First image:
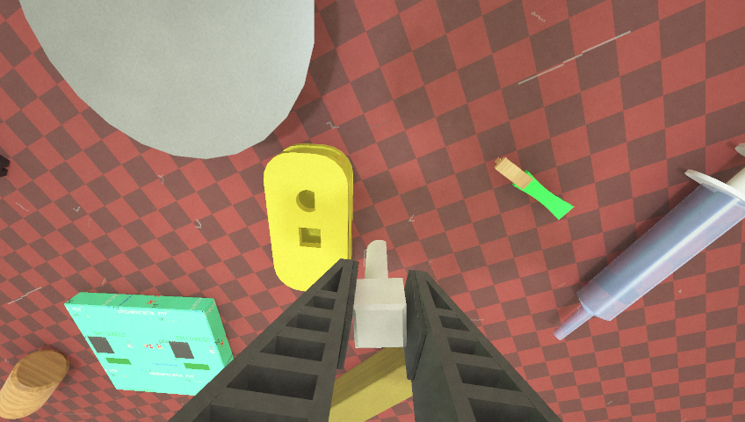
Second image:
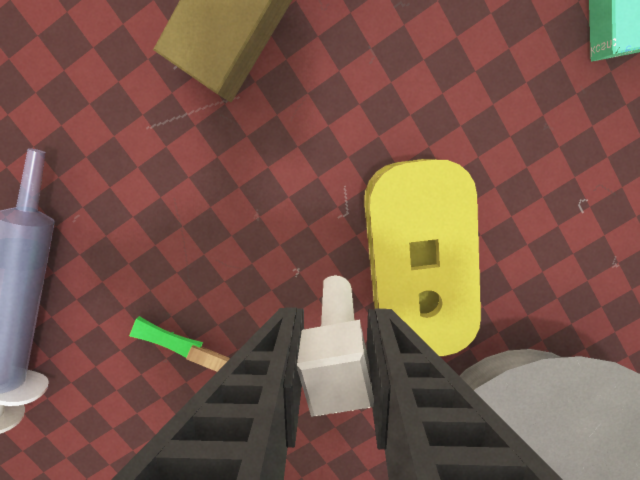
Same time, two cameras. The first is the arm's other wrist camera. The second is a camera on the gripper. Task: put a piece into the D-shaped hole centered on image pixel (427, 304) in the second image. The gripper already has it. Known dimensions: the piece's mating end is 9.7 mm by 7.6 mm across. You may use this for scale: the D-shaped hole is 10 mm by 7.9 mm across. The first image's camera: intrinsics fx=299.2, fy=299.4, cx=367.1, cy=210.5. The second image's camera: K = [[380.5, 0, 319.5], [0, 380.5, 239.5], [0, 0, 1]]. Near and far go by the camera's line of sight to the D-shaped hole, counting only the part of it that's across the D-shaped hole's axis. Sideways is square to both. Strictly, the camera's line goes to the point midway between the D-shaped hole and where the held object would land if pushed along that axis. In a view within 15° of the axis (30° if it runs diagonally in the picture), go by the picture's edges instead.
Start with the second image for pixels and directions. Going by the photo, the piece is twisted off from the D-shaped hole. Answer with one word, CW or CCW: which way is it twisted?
CCW
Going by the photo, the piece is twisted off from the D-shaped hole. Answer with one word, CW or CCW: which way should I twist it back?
CW
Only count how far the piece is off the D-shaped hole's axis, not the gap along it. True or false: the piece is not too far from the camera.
True
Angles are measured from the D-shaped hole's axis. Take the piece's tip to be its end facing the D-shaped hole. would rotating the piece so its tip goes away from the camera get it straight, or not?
yes
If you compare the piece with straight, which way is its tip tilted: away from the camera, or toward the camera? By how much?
Toward the camera, 5 degrees
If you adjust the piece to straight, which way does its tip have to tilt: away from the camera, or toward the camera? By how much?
Away from the camera, 5 degrees
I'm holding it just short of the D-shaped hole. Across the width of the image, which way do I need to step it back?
To the right.
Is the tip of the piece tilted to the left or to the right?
The tip is tilted to the right.
